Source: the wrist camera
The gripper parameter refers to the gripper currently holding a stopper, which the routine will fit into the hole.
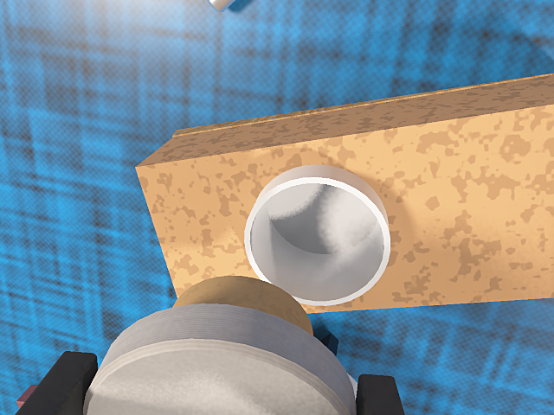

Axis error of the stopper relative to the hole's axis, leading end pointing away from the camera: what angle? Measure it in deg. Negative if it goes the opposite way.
-4
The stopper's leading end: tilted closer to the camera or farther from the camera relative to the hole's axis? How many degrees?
Closer, 4 degrees
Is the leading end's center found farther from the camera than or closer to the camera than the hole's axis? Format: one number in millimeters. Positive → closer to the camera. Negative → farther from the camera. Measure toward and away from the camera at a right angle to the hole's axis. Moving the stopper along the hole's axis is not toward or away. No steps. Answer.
-10
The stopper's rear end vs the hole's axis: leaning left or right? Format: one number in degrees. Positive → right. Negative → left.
5
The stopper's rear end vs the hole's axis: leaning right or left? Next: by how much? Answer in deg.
Right, 5 degrees
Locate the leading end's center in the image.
(240, 333)
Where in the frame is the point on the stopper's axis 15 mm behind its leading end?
(227, 398)
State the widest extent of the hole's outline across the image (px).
135 px
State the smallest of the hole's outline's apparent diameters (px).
117 px
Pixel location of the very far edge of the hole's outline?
(300, 298)
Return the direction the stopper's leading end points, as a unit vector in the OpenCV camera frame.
[0.09, -0.47, 0.88]
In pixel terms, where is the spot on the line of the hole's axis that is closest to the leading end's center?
(304, 306)
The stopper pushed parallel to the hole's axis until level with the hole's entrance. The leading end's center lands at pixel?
(262, 270)
